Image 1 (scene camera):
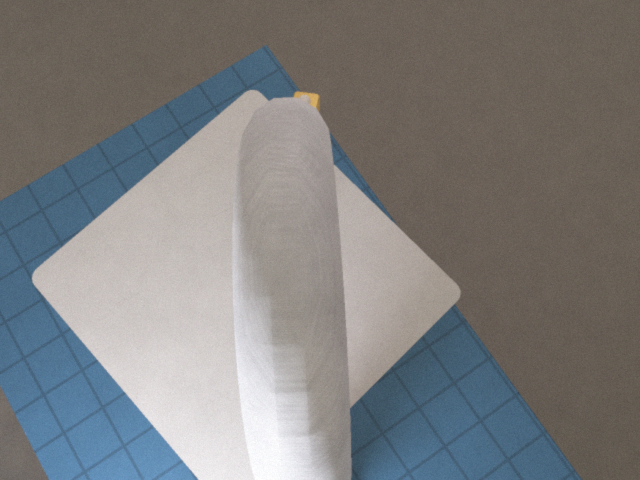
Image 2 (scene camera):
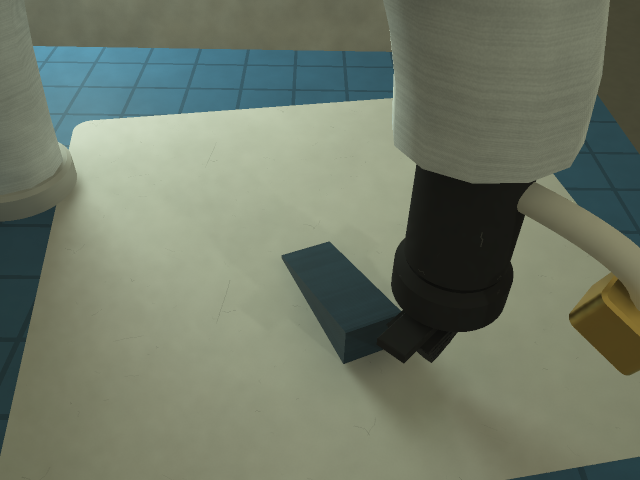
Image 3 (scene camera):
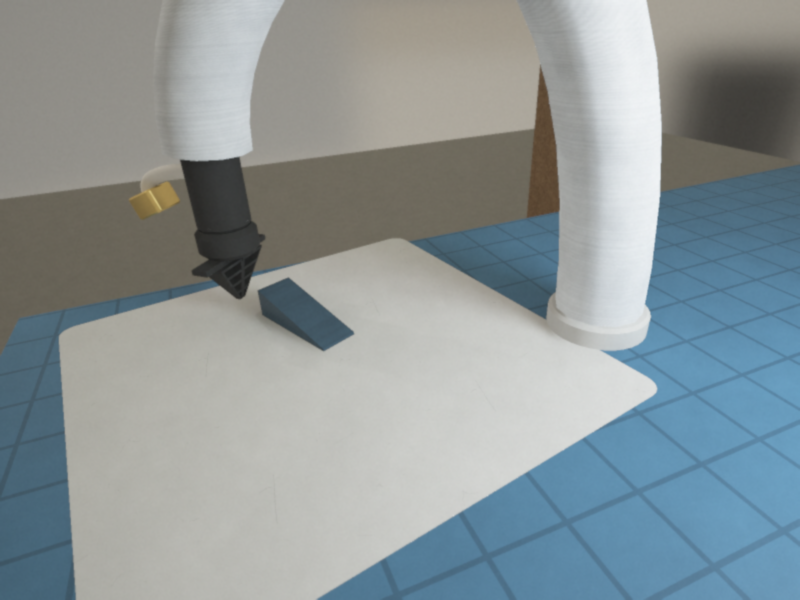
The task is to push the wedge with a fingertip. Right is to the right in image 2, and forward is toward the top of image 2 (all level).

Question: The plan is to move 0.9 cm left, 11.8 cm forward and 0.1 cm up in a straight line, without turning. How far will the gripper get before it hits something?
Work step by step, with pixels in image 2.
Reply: Path of the gripper's tip: [431, 356] to [396, 223]
Height above the table: 1.5 cm to 1.5 cm
Nothing is in the way.
Answer: All the way
